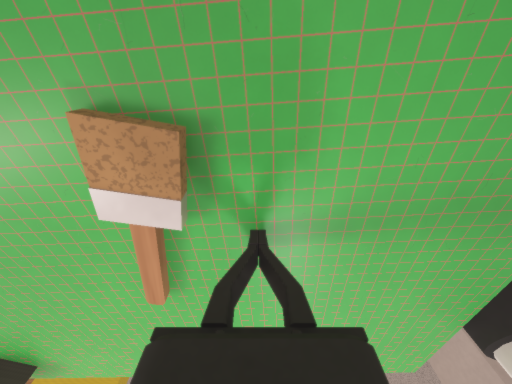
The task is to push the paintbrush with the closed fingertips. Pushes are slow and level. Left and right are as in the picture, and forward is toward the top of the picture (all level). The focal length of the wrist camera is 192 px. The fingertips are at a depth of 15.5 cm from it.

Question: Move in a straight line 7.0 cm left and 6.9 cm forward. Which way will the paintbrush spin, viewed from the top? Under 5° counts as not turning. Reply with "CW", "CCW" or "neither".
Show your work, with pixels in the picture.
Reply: The push goes from [258, 240] to [145, 160].
In the picture, it goes mostly left.
The center of mass is at [145, 215].
The push's line passes above the center of mass.
Pushing left, above the center of mass, turns it counterclockwise.
Answer: CCW

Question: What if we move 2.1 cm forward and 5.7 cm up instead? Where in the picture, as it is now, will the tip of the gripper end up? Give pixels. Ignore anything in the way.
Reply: [258, 294]

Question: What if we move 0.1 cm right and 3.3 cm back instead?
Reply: [259, 266]
